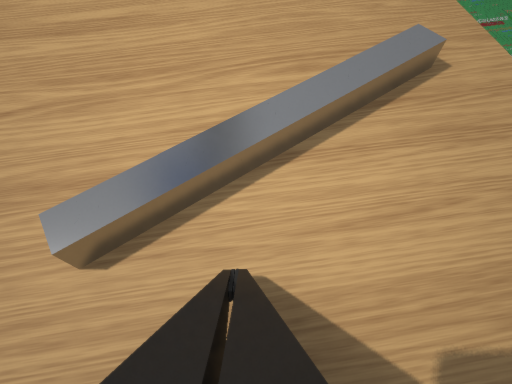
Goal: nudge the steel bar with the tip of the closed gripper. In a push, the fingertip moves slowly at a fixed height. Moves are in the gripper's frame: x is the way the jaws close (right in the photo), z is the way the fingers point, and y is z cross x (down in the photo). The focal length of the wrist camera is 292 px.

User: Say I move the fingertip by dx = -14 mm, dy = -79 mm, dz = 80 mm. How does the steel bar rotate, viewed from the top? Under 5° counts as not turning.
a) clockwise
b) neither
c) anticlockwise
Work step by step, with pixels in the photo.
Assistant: The push goes from [235, 273] to [213, 88].
In the photo, it goes mostly up.
The center of mass is at [280, 124].
The push's line passes left of the center of mass.
Pushing up, left of the center of mass, turns it clockwise.
Answer: a

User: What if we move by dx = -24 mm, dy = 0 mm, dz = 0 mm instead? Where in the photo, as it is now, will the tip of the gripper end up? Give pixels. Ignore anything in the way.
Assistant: [177, 275]
